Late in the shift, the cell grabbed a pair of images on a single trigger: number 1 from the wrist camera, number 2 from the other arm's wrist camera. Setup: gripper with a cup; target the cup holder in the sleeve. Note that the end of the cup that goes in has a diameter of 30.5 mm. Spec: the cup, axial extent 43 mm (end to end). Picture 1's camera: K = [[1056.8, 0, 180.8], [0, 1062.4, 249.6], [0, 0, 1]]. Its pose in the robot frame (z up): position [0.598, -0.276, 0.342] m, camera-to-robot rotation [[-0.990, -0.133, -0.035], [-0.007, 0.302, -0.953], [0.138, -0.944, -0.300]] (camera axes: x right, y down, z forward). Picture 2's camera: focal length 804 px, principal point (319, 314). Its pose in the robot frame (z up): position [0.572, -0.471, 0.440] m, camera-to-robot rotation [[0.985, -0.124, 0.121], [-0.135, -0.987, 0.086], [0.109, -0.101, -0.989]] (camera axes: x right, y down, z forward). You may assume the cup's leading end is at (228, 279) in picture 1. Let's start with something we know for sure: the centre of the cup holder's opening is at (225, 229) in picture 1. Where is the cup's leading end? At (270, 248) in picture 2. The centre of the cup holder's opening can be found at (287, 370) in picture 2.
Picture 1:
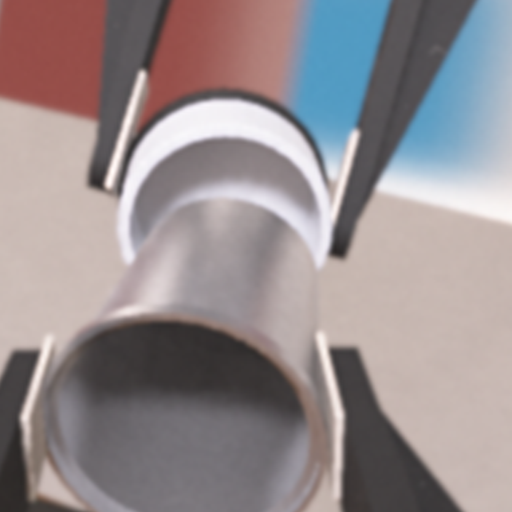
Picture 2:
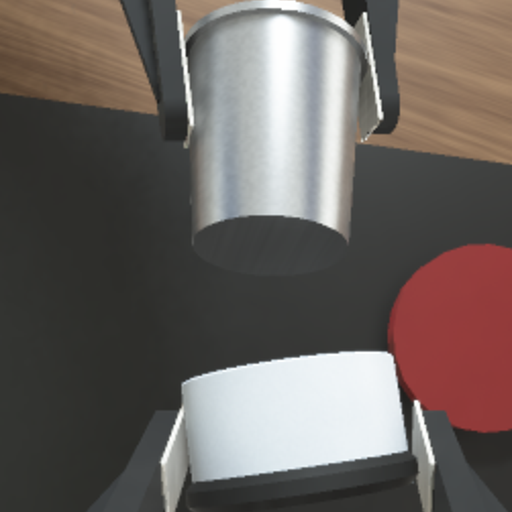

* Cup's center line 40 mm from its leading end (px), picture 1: (182, 426)
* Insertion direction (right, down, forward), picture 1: [0.02, -0.38, 0.93]
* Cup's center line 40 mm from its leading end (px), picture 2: (274, 73)
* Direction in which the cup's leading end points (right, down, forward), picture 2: [0.00, 0.95, -0.31]
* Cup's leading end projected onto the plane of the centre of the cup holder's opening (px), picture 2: (287, 370)
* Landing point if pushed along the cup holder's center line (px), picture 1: (225, 227)

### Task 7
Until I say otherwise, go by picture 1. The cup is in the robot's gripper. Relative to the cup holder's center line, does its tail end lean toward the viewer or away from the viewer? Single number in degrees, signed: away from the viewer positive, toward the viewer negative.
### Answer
6

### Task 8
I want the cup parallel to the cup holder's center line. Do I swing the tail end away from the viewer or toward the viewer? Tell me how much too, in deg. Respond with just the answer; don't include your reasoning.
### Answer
Toward, 6 deg
